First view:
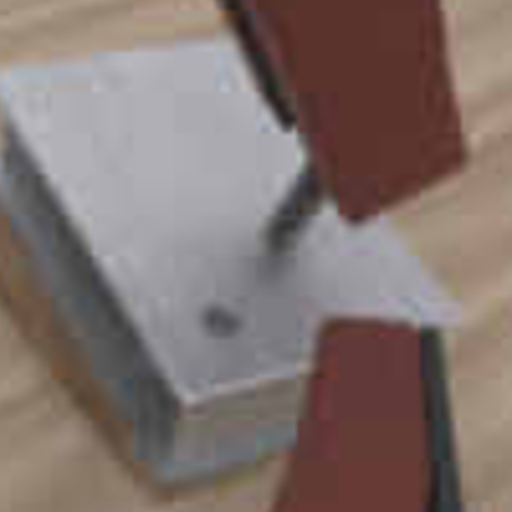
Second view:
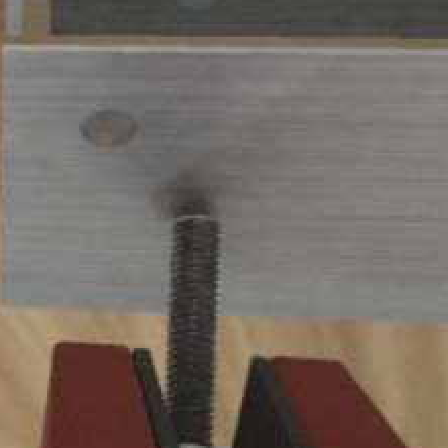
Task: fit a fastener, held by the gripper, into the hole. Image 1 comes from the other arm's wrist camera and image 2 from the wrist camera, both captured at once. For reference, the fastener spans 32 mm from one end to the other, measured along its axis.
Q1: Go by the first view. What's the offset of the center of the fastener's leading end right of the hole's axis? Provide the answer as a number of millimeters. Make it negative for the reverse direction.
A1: 4.3

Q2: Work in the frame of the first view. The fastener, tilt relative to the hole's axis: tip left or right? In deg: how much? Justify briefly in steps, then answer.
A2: Tip at (274, 242)
10 mm back along its center line: (306, 195)
If it were straight, that would be at (288, 194)
The difference has a component of 17.6 px right
At about 6.55 px/mm, that's 17.6 / 6.55 = 2.7 mm
Its tail end leans asin(2.7 / 10) = 16° that way, so its tip points left
Answer: left, 16°

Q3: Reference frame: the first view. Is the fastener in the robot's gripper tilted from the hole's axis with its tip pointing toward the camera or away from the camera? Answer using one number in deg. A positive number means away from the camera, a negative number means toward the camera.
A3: -9

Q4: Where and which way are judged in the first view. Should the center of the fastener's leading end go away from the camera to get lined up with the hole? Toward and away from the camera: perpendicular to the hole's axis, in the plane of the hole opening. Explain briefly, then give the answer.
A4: The first view: tip at (274, 242), hole at (222, 321)
The second view: tip at (197, 222), hole at (109, 128)
Let g be the gap along the axis, d the offset away from the first view's camera, and s the offset to the right in the first view
s ≈ 4.3 mm
In the first view it looks 14.1 mm out along the axis: 0.71 g + 0.7 d - 0.01 s = 14.1
In the second view it looks 10.1 mm across the axis (right is positive): 0.7 d - 0.72 s = 10.1
Solving: g = 1.3 mm, d = 18.9 mm
Answer: no
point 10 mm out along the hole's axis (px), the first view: (235, 272)
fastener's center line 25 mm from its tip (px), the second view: (188, 429)
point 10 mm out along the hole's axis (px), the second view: (110, 200)
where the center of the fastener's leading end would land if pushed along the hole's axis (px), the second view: (196, 215)
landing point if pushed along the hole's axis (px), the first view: (273, 246)

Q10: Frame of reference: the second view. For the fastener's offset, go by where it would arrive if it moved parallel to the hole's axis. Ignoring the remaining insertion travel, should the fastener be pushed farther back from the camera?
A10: No.

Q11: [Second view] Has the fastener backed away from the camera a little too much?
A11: Yes
